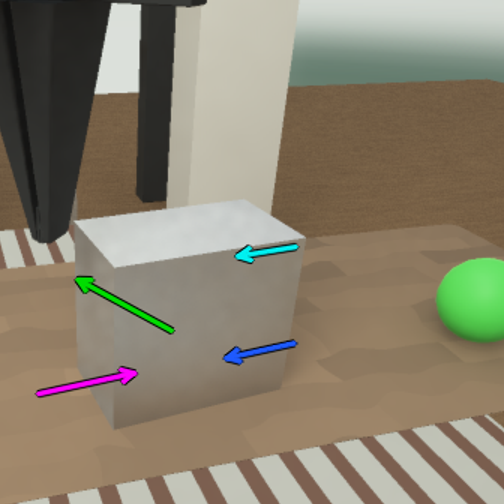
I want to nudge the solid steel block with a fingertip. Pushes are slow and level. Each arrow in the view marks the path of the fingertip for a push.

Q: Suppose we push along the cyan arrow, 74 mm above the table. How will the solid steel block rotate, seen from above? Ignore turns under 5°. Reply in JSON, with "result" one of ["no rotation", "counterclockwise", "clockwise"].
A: {"result": "no rotation"}
